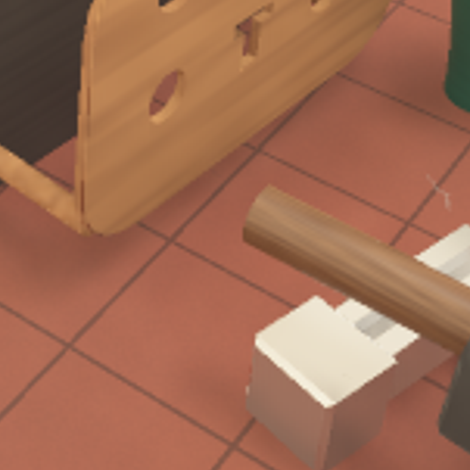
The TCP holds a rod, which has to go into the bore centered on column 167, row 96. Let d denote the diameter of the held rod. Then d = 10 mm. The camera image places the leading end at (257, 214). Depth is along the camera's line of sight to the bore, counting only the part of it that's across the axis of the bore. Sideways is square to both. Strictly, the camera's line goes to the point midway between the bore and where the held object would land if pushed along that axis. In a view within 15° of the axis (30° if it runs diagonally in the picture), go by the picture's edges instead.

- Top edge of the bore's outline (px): (183, 71)
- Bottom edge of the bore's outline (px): (152, 121)

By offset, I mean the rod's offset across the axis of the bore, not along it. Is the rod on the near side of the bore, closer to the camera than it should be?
Yes
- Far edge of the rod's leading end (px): (265, 218)
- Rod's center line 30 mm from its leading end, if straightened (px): (421, 317)
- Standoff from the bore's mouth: 29 mm
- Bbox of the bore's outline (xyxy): [148, 70, 186, 122]
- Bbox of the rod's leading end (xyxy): [242, 185, 273, 242]
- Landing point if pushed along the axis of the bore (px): (118, 126)
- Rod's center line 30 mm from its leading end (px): (434, 305)
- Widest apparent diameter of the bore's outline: 58 px
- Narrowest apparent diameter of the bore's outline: 27 px
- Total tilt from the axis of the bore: 8.3 deg
